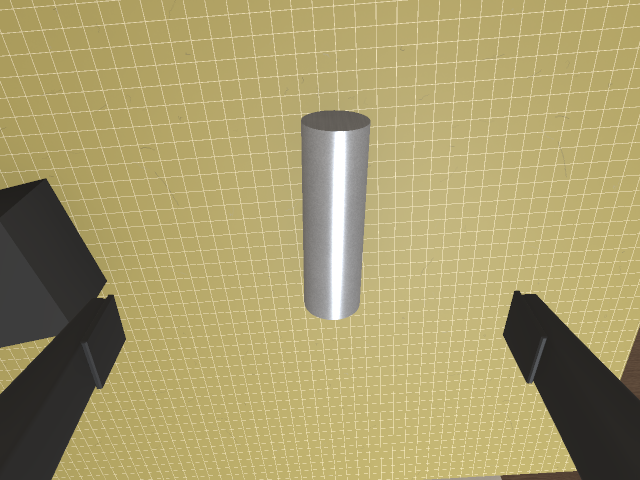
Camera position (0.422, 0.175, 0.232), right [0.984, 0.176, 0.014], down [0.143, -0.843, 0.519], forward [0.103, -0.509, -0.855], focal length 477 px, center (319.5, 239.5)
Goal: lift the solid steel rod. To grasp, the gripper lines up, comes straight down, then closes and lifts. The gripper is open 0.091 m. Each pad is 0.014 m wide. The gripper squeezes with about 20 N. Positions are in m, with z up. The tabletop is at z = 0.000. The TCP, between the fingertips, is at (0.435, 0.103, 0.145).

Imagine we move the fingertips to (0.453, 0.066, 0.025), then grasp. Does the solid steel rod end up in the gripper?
No.

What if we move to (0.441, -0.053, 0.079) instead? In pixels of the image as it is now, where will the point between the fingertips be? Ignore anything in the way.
(274, 460)

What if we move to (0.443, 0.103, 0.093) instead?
(337, 214)

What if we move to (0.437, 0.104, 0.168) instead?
(326, 387)

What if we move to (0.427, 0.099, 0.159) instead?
(274, 367)

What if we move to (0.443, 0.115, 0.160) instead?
(365, 322)

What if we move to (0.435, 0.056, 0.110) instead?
(291, 351)

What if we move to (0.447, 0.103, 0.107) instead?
(351, 237)

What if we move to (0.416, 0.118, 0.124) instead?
(251, 205)
